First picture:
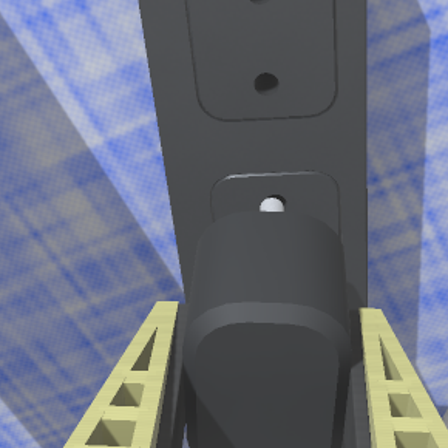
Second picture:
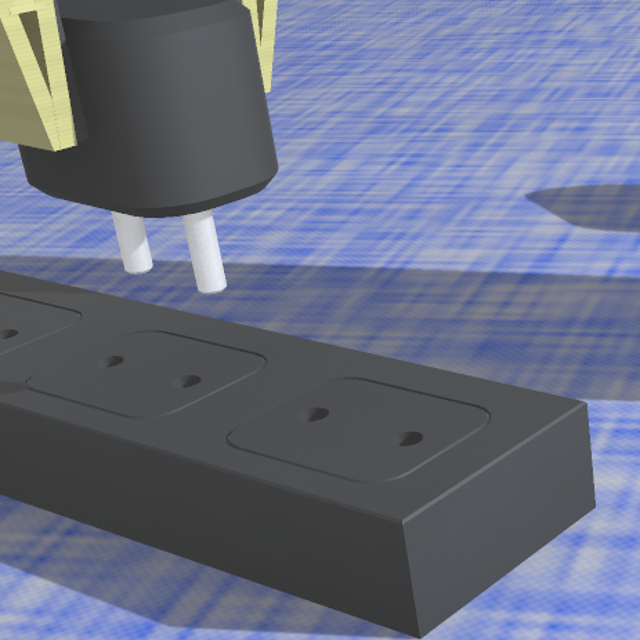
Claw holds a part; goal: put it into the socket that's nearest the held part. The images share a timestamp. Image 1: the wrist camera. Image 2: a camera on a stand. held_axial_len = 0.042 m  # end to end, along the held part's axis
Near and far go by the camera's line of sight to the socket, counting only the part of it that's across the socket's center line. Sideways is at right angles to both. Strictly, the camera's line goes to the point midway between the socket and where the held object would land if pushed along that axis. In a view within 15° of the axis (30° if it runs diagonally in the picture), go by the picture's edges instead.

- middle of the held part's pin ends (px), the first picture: (270, 245)
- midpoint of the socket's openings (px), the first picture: (277, 239)
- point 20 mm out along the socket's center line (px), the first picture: (276, 298)
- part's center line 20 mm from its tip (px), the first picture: (268, 313)
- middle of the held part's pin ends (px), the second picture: (175, 280)
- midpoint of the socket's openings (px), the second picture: (146, 371)
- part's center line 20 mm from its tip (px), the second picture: (147, 154)
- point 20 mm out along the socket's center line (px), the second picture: (119, 257)
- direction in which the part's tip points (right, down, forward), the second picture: [0.06, 0.88, 0.46]
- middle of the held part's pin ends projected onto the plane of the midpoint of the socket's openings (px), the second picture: (197, 382)
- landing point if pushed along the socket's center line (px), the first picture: (272, 195)

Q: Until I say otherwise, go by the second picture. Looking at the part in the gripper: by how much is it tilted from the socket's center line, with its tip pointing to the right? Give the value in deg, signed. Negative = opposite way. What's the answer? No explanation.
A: 0

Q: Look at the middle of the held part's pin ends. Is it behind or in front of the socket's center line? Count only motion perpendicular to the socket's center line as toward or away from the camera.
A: in front

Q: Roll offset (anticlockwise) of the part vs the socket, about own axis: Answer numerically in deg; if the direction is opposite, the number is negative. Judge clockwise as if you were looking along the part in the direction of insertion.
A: -5

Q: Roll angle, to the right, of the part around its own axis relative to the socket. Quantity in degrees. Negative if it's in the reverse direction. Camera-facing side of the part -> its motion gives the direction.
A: -5
